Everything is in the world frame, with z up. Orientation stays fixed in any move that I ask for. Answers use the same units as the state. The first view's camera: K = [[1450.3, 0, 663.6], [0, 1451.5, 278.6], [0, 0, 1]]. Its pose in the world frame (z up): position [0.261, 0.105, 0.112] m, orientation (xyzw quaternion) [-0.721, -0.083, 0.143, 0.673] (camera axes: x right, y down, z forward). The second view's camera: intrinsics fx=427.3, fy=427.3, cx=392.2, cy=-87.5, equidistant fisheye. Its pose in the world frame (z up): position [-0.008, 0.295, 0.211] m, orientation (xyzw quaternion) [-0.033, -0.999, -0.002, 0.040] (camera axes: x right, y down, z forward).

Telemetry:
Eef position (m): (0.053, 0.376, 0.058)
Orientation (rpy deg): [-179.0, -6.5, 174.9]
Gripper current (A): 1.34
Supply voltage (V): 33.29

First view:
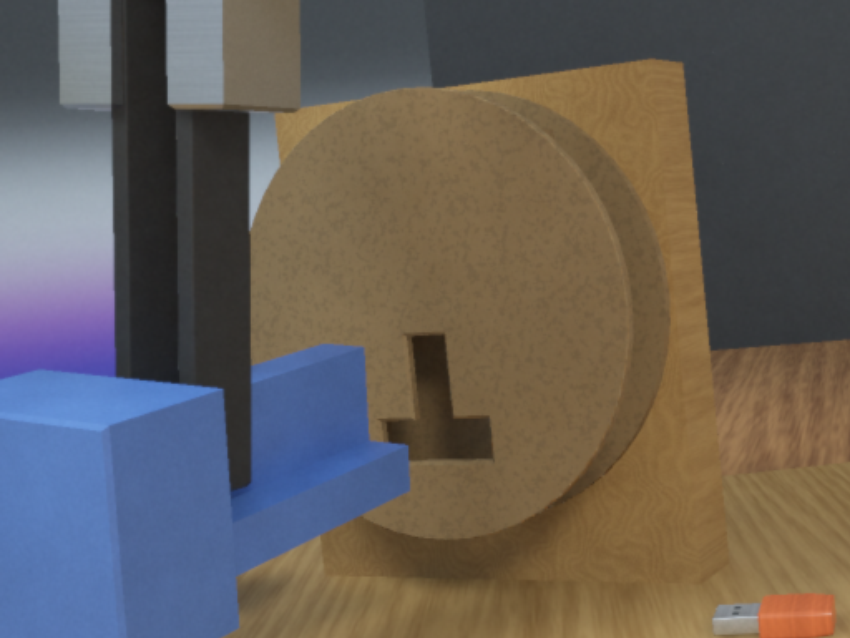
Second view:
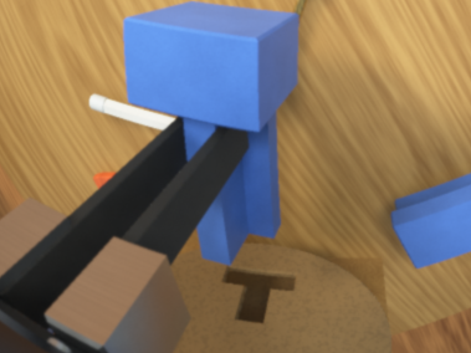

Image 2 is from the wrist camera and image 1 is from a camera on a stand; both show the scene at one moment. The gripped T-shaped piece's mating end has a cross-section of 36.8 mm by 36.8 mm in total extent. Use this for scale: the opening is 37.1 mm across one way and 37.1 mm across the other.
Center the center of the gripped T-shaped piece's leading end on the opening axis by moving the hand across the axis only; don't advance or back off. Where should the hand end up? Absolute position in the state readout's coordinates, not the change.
(0.048, 0.376, 0.055)
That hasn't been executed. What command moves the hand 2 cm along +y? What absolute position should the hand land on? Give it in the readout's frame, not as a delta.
(0.053, 0.396, 0.058)
